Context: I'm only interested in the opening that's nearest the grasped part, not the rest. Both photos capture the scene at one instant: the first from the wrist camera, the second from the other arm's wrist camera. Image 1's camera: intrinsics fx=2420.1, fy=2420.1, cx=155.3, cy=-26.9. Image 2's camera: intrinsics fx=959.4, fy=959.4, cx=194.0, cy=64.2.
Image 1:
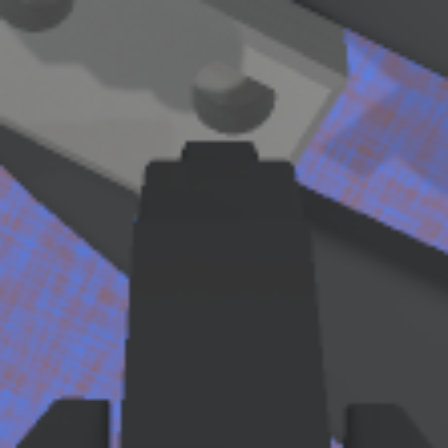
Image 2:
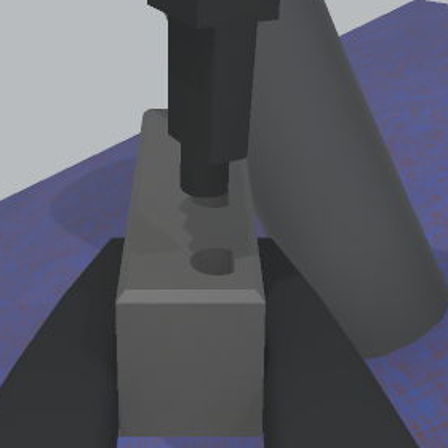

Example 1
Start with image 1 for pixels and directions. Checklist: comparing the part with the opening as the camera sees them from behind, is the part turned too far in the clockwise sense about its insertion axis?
No
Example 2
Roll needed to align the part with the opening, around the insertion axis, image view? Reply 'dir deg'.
cw 29
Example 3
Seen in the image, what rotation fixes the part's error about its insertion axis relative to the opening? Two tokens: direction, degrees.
clockwise 29
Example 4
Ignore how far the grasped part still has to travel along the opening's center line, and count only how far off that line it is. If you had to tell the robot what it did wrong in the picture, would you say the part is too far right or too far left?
I'd say it's too far left.
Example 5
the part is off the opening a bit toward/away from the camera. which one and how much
away, 1.3 mm
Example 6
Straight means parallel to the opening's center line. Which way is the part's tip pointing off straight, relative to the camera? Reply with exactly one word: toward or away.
away
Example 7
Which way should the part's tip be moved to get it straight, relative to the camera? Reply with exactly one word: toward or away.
toward
